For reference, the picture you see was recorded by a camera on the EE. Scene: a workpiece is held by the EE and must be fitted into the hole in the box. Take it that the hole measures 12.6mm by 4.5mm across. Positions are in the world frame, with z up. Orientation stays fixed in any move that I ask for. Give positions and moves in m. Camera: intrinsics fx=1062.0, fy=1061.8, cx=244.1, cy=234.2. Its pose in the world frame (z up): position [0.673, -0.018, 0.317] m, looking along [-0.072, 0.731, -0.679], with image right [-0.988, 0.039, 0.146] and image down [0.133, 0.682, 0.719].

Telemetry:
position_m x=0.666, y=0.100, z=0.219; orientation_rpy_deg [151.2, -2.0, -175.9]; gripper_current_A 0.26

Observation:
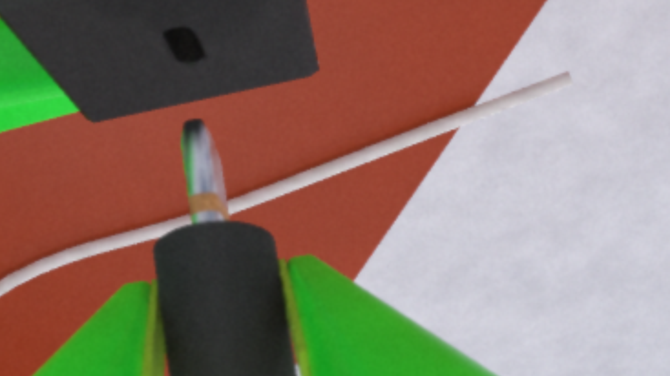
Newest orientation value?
[151.2, -2.0, -175.9]
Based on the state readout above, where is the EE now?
x=0.666, y=0.100, z=0.219
